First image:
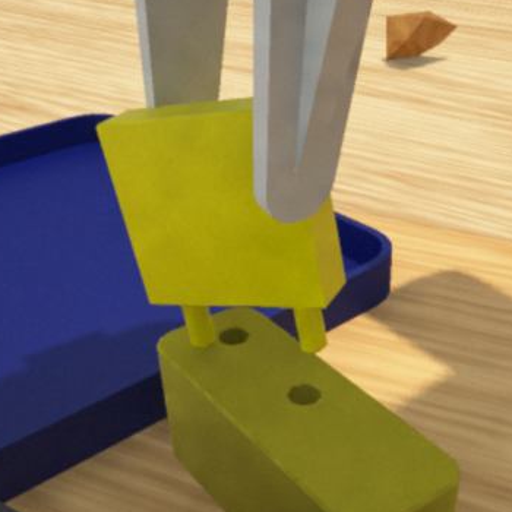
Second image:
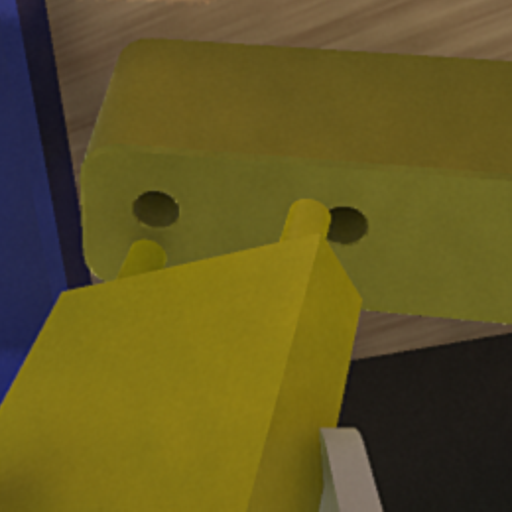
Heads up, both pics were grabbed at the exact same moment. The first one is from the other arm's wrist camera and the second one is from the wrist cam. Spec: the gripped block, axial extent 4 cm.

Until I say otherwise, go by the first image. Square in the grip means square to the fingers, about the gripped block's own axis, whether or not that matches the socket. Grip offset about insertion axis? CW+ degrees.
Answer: -32°

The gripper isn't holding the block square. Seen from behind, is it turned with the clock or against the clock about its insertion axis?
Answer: It's turned against the clock.

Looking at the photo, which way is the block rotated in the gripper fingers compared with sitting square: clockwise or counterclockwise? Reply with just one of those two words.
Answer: counterclockwise

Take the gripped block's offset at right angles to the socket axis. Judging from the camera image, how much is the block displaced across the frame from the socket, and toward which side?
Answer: 1.4 mm toward the left

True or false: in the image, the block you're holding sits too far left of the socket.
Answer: True

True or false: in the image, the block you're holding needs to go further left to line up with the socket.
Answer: False

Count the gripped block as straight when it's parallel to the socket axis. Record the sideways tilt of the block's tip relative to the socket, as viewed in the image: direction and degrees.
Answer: Right, 9°

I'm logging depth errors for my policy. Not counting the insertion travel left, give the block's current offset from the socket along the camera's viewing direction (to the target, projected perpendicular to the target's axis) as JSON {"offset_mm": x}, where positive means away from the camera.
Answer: {"offset_mm": 1.9}

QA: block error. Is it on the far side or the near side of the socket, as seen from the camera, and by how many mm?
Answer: Far side, 1.9 mm

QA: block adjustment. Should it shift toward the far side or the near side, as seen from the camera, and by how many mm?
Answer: Near side, 1.9 mm

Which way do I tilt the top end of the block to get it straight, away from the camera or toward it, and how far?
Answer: Toward the camera, 7 degrees

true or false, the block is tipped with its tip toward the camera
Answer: true

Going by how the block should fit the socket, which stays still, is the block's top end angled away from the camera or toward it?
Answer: The top end is angled 7 degrees away from the camera.

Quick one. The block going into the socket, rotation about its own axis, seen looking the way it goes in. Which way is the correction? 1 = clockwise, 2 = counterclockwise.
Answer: 1

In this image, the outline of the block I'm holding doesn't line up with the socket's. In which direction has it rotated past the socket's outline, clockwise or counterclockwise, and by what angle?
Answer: Counterclockwise, 31°.
